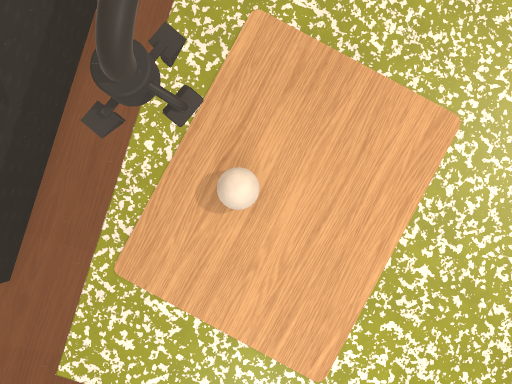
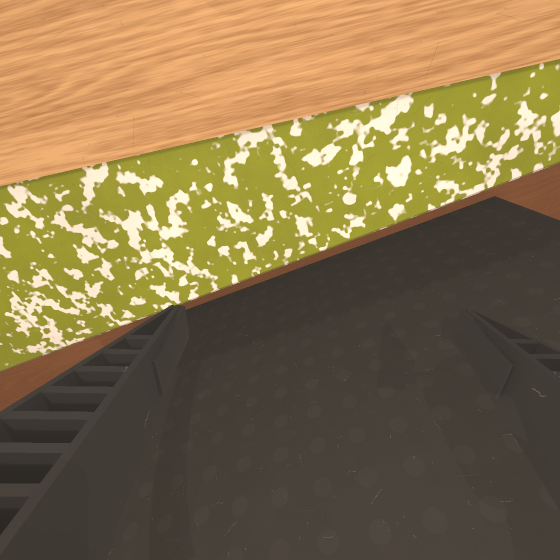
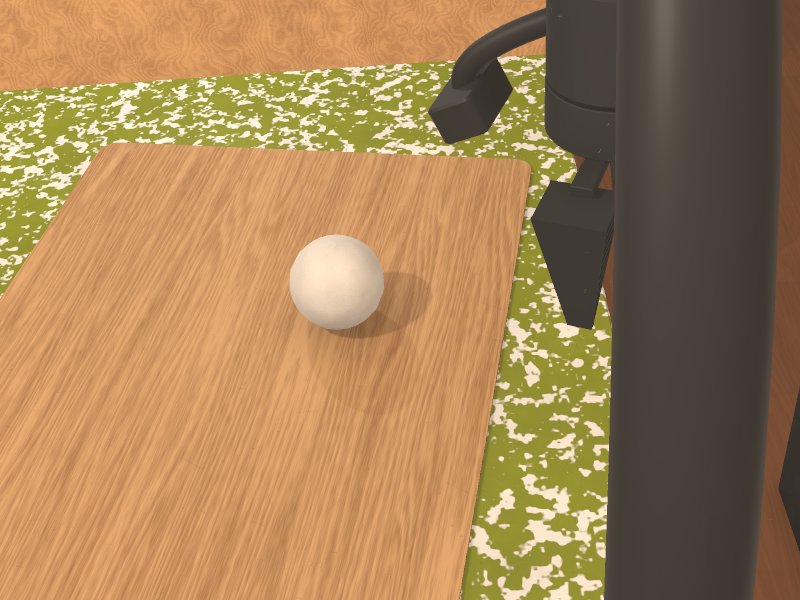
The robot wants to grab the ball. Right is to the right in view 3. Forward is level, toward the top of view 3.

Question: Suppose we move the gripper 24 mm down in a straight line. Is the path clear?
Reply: Yes.
